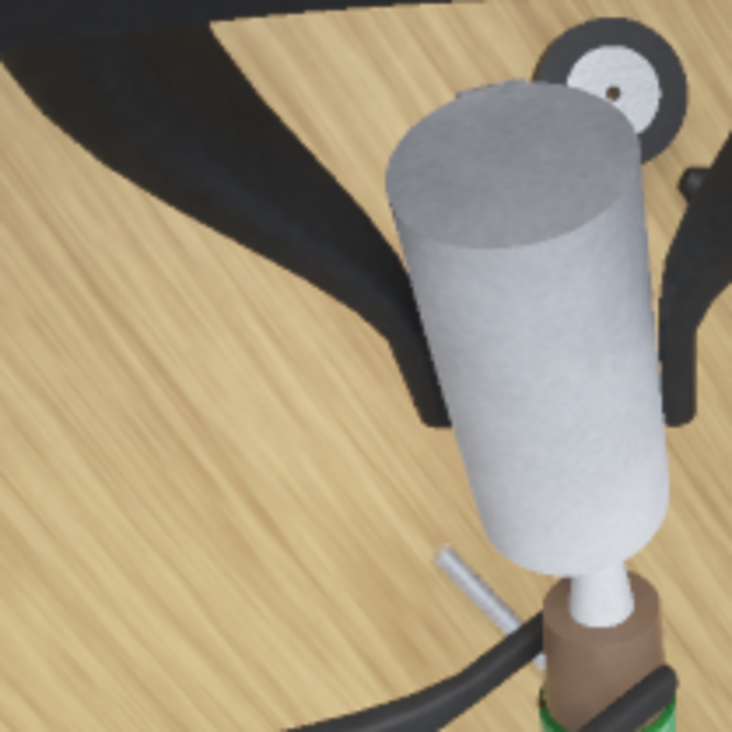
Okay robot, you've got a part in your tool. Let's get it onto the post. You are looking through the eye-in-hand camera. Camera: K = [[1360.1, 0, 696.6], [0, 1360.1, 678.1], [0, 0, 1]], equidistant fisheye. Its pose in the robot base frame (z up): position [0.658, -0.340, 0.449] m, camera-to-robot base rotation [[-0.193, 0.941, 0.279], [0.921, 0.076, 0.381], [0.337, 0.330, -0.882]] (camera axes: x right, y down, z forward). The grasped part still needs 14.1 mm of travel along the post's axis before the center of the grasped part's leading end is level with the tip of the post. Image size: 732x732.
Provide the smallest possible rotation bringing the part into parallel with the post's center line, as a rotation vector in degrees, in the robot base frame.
[2, -16, -8]

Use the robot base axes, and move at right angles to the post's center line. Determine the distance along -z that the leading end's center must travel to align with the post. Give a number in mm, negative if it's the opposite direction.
8.6
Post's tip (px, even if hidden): [597, 539]
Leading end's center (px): [573, 495]
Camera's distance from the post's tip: 15.2 cm

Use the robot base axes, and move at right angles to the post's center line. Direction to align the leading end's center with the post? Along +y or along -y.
+y

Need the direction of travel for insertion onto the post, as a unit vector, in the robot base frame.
[0.86, 0.32, -0.39]
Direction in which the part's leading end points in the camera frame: [0.03, 0.46, 0.89]

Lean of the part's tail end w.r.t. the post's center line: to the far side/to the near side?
Near side

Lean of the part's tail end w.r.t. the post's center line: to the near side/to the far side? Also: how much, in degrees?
17.4° to the near side

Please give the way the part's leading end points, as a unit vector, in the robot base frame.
[0.67, 0.40, -0.62]
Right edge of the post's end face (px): [617, 538]
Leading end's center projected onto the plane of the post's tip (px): [580, 602]

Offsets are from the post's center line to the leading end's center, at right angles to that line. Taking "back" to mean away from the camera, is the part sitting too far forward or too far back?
too far forward

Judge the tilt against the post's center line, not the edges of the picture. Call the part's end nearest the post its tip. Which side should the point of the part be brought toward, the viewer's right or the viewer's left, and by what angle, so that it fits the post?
The viewer's left, 3.8°

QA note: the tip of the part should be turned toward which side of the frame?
Left
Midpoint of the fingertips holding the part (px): [558, 413]
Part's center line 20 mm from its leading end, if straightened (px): [561, 321]
